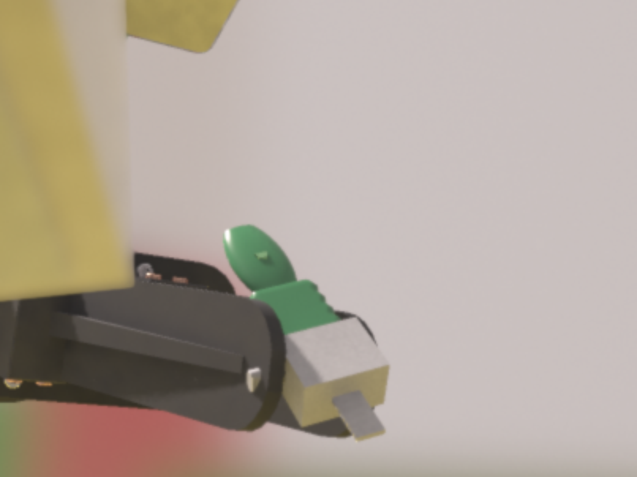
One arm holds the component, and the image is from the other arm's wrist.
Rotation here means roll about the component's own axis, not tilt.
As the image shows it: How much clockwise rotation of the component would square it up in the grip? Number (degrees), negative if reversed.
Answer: +24
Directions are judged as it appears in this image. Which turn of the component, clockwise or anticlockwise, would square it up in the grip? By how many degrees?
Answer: 24° clockwise
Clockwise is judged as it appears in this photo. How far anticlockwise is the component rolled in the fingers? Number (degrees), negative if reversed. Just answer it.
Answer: +24
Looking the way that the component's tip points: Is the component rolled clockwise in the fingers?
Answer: yes
